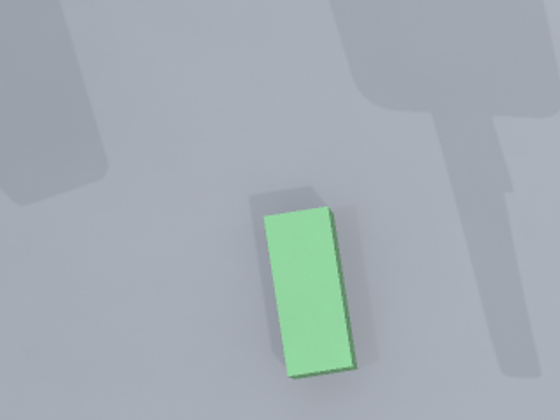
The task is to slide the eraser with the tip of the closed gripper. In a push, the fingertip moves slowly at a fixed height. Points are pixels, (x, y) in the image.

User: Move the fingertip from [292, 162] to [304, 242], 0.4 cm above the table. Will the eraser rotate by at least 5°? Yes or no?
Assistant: No
